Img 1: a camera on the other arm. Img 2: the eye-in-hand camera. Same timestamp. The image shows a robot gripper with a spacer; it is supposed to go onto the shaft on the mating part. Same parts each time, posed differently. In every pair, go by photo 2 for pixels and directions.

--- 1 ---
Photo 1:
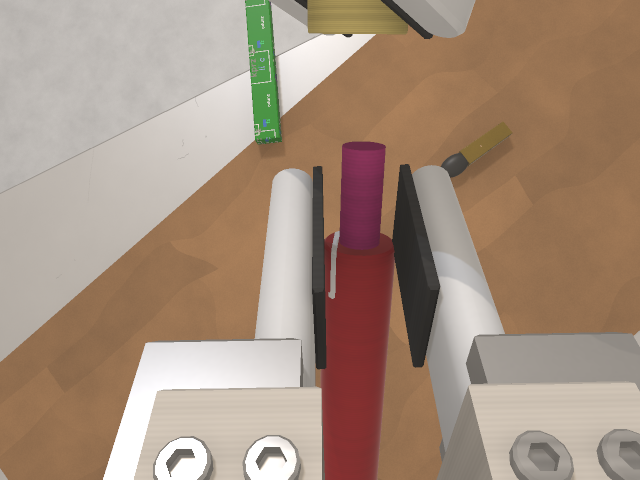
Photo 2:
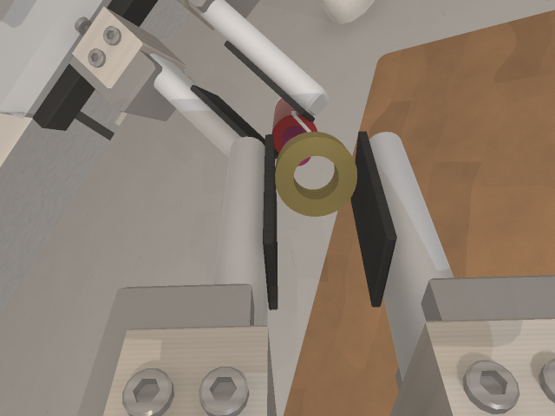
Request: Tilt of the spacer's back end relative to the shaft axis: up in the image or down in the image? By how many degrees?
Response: 0°
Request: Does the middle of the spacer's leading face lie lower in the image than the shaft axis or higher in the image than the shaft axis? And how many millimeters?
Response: Lower, 0.1 mm
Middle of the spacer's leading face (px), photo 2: [313, 169]
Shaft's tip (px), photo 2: [297, 151]

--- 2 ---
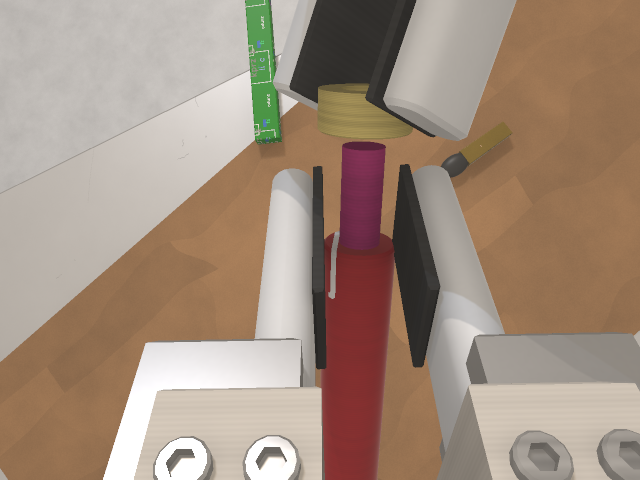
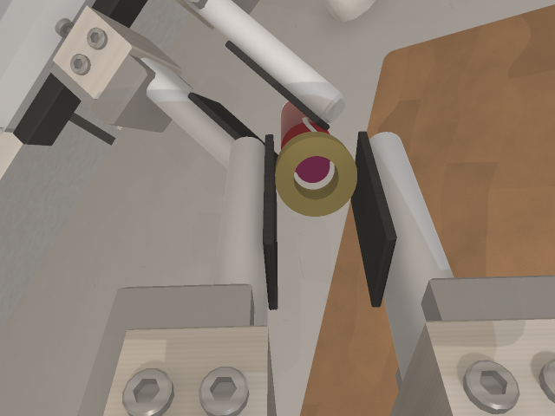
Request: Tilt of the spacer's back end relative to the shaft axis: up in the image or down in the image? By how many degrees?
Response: 0°
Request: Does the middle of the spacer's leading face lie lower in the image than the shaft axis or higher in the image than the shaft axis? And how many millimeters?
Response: 0.0 mm
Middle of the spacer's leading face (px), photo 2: [313, 169]
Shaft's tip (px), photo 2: [312, 166]

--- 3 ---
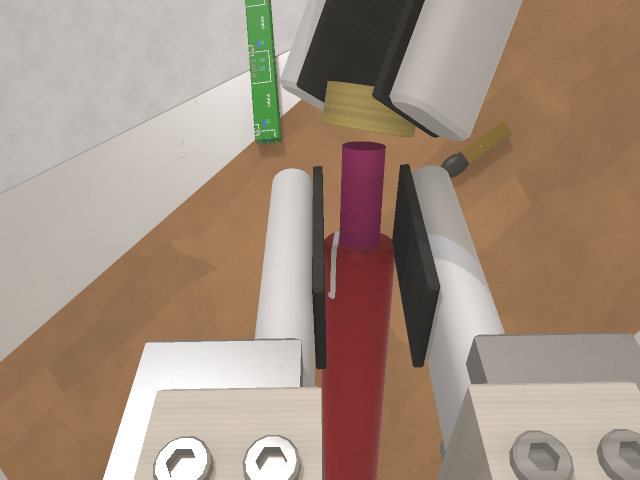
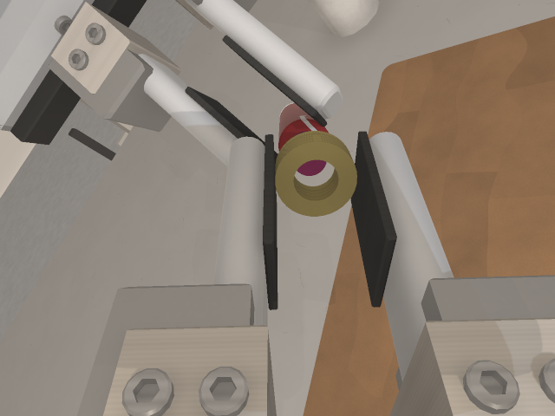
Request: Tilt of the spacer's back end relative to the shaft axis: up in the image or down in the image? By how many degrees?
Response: Down, 11°
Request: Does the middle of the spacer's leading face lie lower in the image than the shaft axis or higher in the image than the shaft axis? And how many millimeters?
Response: Lower, 1.4 mm
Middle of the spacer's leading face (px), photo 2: [313, 167]
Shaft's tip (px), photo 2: [309, 159]

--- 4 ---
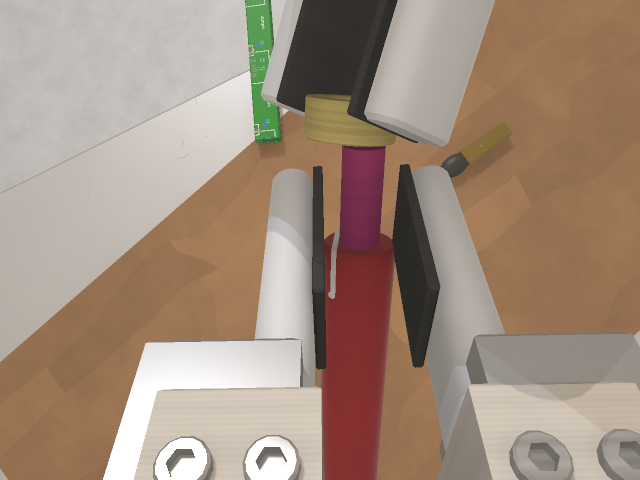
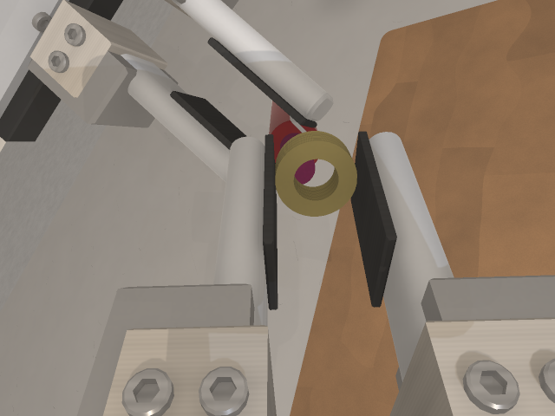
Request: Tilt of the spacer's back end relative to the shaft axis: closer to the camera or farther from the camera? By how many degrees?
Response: Farther, 4°
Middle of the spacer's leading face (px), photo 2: [313, 167]
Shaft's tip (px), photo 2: [297, 168]

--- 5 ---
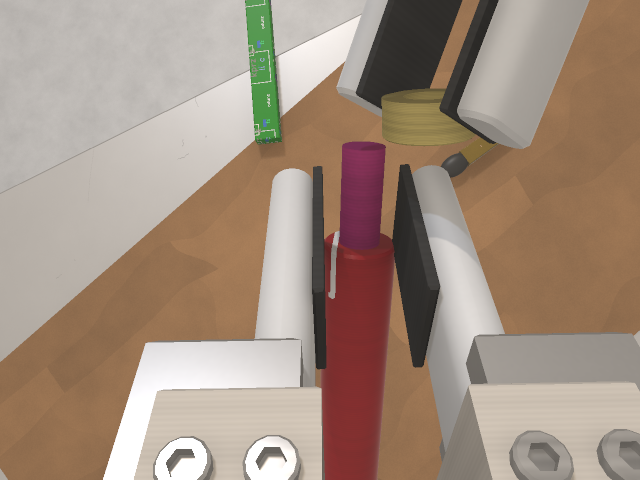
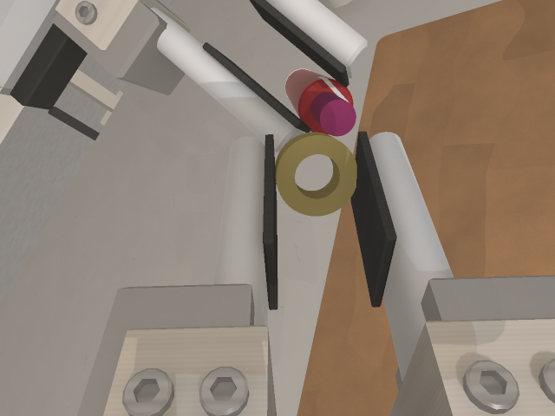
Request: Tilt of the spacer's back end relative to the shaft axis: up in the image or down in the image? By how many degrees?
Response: Up, 4°
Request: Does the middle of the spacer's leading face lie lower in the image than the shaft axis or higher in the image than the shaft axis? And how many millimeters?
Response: Lower, 11.8 mm
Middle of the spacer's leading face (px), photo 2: [312, 170]
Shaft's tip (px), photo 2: [338, 118]

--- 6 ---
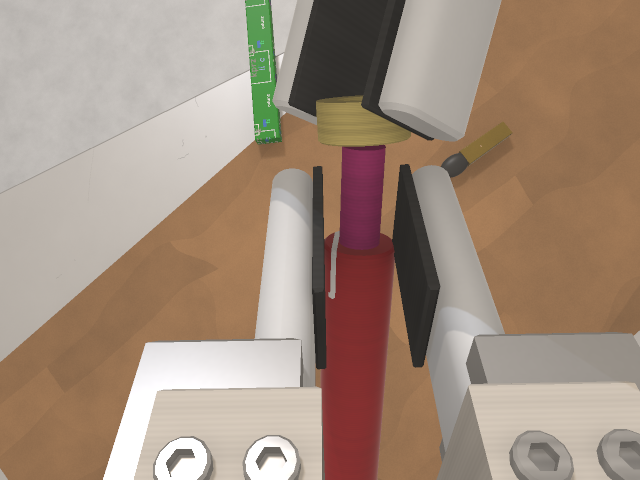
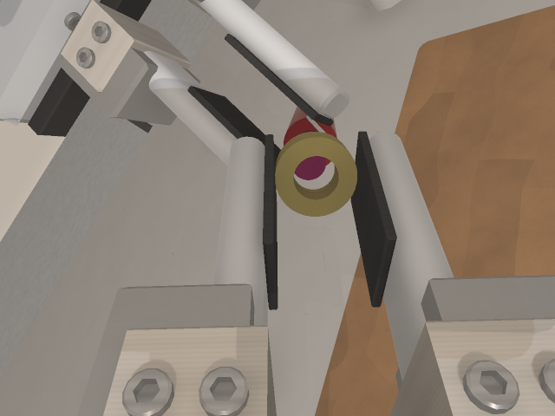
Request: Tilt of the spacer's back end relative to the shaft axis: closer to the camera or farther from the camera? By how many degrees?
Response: Closer, 1°
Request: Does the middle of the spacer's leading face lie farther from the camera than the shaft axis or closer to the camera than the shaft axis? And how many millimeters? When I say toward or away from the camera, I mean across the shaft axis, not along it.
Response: Farther, 1.1 mm
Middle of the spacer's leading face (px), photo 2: [313, 169]
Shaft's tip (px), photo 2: [308, 163]
